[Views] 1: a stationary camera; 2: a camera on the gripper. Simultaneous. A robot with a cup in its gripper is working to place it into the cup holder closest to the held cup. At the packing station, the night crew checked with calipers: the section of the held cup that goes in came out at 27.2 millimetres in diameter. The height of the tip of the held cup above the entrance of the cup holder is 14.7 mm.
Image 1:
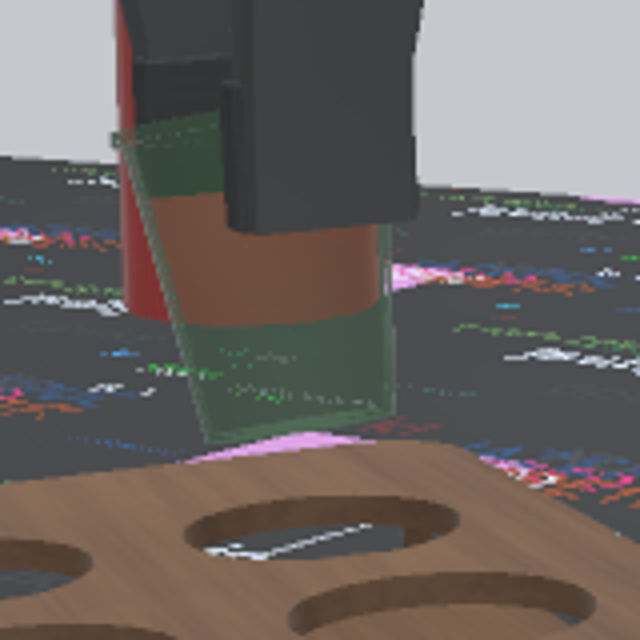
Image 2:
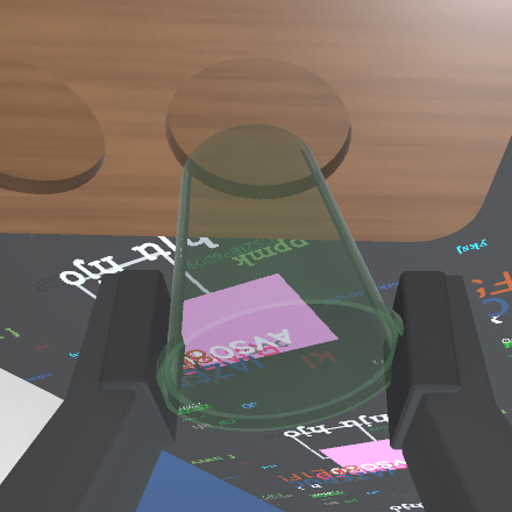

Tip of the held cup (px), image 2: (249, 179)
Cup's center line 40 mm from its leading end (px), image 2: (280, 346)
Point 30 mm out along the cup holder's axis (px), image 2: (252, 247)
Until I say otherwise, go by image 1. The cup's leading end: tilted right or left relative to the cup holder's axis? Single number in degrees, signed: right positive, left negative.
6
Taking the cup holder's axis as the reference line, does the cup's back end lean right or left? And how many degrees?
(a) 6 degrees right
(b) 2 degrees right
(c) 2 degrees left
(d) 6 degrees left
d
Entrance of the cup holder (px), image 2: (258, 137)
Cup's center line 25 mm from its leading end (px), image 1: (274, 255)
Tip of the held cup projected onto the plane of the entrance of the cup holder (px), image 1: (306, 530)
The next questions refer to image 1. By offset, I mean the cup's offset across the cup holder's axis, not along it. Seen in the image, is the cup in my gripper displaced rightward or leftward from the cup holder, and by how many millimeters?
Leftward, 2.1 mm
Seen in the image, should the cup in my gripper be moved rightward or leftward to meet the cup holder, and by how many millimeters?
Rightward, 2.1 mm
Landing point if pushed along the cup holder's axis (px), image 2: (252, 127)
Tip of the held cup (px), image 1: (301, 429)
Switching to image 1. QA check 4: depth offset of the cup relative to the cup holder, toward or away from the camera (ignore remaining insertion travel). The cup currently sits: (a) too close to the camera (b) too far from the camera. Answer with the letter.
a
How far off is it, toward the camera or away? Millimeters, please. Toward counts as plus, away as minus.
+1.8 mm
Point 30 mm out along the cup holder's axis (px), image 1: (310, 319)
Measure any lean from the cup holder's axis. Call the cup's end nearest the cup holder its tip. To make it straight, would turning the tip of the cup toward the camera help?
No
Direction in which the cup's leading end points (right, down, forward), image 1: [0.16, 0.99, -0.04]
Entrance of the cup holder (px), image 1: (321, 526)
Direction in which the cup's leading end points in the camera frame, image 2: [-0.15, -0.81, 0.56]
